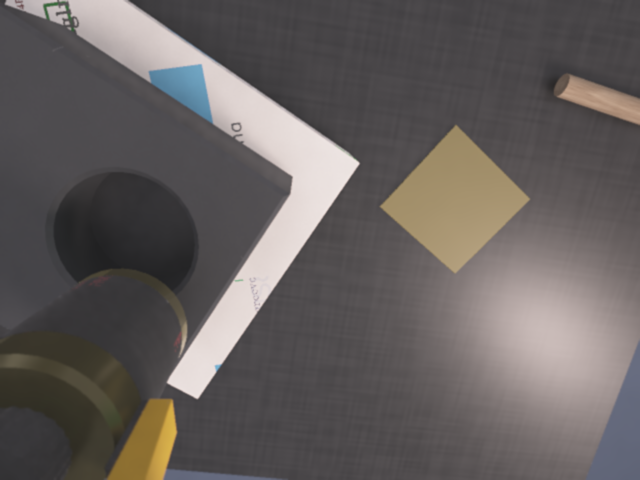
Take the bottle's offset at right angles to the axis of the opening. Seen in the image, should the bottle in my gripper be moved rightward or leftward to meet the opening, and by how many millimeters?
Leftward, 2.8 mm

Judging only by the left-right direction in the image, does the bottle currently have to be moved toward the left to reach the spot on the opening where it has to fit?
Yes

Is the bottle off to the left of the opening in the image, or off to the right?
It's off to the right.

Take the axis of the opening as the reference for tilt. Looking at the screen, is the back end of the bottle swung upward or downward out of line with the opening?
upward

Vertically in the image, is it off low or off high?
Low

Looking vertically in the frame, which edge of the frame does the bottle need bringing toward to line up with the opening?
The top edge

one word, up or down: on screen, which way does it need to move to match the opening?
up

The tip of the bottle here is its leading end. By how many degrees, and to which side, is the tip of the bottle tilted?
3° to the left

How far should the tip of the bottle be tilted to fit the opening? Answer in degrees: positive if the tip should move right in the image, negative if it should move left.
+3°
